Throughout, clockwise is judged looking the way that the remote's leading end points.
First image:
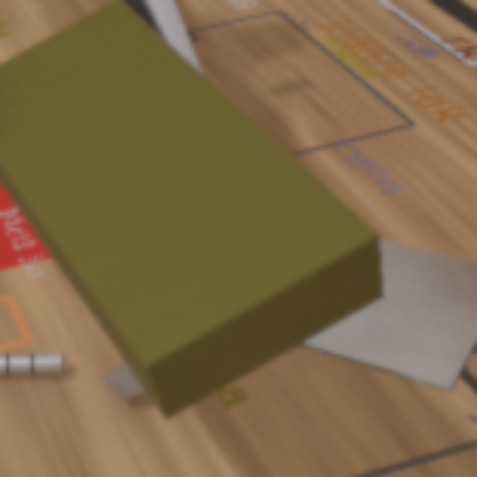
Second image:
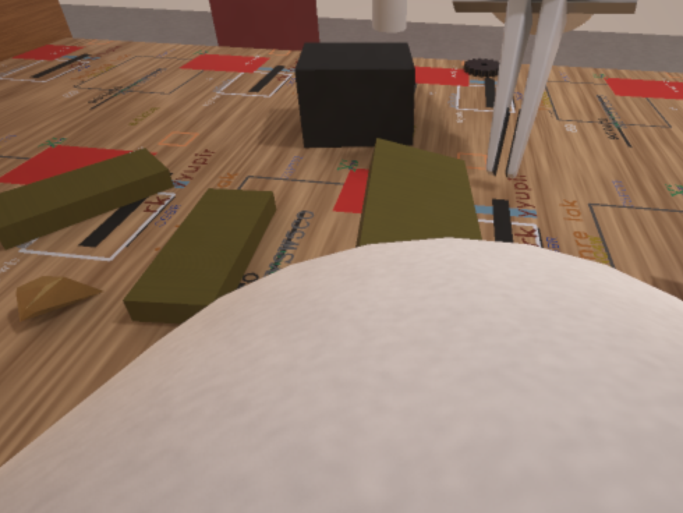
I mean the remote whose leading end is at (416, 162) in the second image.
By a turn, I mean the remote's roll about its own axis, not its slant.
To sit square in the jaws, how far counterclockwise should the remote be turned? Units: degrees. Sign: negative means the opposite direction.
16
